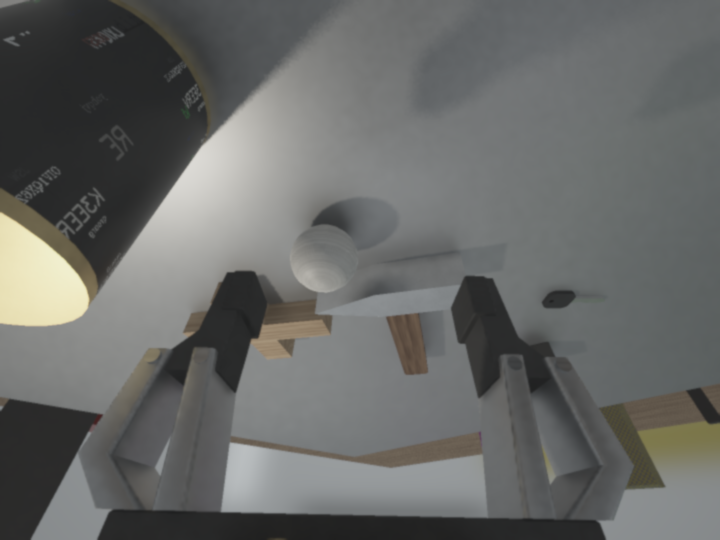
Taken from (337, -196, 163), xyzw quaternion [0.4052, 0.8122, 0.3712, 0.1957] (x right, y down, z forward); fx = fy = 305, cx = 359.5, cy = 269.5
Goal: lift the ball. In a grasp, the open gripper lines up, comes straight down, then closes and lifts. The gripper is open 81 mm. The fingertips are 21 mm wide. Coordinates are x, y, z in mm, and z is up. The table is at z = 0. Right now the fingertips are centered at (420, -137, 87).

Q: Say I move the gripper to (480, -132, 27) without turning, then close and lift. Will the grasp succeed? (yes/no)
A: yes
